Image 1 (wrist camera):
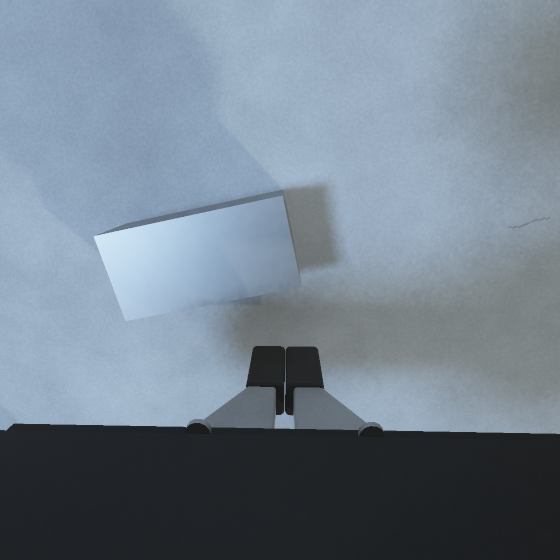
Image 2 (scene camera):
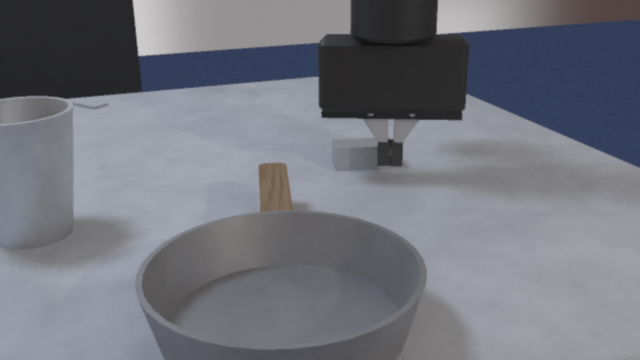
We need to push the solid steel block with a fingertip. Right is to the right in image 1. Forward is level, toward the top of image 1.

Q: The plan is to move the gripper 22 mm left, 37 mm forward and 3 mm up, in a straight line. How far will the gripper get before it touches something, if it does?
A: About 22 mm

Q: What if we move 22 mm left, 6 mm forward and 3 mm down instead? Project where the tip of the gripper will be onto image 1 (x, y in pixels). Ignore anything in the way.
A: [219, 339]

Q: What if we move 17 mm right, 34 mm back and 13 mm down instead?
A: [328, 418]

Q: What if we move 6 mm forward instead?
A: [285, 344]

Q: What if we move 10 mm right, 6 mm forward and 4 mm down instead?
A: [315, 337]
